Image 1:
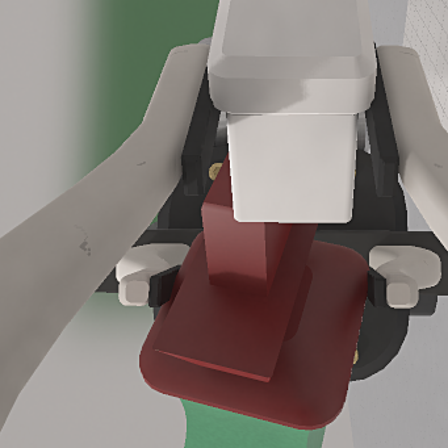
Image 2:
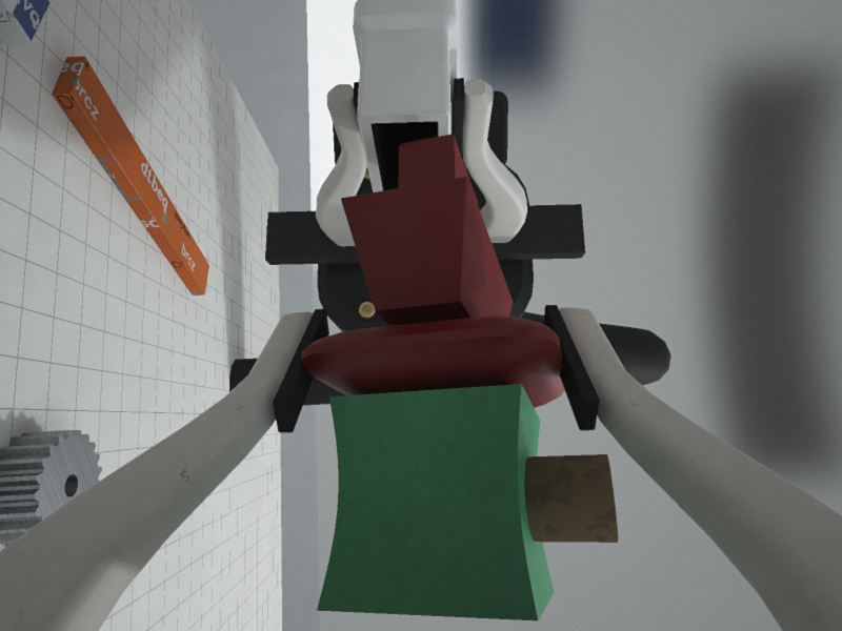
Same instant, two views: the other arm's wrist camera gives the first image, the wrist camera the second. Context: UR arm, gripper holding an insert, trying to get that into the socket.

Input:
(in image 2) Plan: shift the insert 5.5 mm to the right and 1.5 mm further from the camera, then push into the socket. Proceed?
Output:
No. That move goes the wrong way. Roll the insert 14° clockwise, as seen from its back end. Shift the insert 5.5 mm to the left and 1.5 mm further from the camera. Then push it straight in.

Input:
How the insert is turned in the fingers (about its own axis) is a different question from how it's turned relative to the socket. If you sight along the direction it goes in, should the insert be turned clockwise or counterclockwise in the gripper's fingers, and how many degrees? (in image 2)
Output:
Clockwise, 14 degrees

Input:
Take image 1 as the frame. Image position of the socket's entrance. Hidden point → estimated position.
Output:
(294, 153)

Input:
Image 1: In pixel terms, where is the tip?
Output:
(254, 161)

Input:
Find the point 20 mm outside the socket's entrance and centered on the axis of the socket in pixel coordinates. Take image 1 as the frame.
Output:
(294, 249)

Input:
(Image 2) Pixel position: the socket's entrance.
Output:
(408, 164)

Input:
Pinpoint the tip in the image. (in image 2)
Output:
(441, 172)

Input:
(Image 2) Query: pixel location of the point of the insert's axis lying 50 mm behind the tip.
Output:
(447, 489)

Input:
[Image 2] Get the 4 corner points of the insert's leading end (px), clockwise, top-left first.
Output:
(401, 143), (453, 133), (476, 197), (432, 204)

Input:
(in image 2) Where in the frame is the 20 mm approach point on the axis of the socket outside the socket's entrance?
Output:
(407, 269)

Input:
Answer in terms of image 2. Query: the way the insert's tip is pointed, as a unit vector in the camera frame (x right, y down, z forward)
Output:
[0.00, -0.93, 0.36]

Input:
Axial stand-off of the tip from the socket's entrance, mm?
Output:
2.8 mm

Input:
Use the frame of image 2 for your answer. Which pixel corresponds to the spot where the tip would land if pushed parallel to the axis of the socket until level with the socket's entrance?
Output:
(441, 158)

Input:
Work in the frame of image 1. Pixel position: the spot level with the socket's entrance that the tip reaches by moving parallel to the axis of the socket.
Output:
(253, 146)
